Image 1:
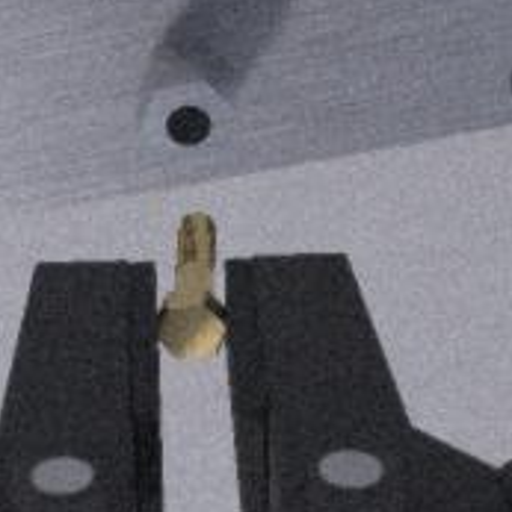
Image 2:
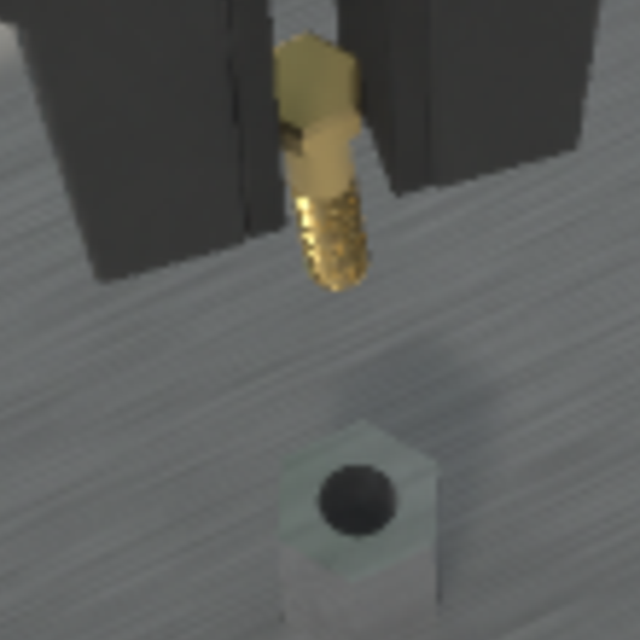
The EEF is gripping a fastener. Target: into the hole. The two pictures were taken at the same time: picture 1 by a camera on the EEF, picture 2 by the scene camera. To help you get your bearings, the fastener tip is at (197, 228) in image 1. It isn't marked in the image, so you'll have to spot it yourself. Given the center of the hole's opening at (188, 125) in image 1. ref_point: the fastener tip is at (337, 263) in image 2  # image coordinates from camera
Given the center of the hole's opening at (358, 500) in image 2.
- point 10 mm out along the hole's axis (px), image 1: (191, 162)
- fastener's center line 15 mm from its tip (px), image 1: (193, 298)
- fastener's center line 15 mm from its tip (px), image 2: (315, 138)
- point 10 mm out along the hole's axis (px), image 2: (354, 432)
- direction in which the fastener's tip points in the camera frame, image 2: [0.05, 0.39, 0.92]
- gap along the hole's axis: 29.3 mm
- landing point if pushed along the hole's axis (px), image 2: (349, 476)
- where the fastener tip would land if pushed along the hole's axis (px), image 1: (188, 111)
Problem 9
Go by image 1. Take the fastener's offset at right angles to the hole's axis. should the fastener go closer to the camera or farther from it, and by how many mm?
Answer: farther from the camera, 1.8 mm
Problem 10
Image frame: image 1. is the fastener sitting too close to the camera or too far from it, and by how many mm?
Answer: too close to the camera, 1.8 mm
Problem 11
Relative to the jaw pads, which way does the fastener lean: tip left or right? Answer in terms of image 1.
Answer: right
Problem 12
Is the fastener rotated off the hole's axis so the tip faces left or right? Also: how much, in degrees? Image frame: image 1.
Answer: 3 deg right
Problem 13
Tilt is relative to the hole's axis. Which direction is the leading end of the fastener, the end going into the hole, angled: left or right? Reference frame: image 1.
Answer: right
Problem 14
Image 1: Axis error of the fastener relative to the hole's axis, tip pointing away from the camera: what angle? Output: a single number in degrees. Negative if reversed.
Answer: 1
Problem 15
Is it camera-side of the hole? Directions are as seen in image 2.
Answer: No.
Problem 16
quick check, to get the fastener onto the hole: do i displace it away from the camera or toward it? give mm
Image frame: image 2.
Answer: toward the camera, 1.8 mm
